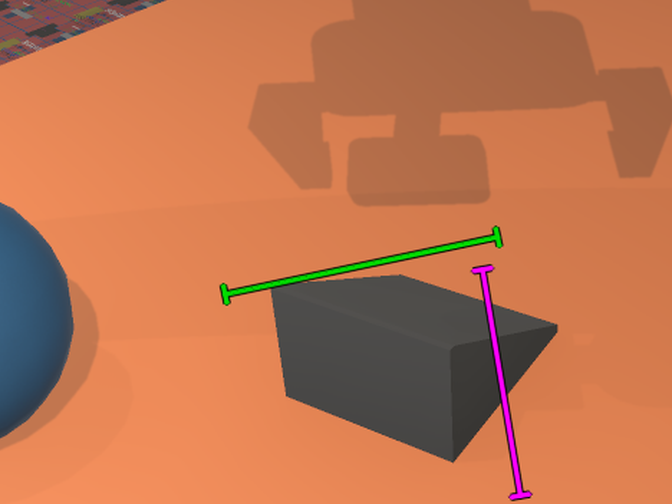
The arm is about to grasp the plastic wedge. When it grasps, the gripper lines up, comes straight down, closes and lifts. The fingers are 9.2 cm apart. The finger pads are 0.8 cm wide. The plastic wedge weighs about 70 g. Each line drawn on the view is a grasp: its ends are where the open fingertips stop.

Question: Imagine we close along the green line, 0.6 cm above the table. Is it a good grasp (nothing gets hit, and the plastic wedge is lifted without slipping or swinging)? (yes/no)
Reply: no
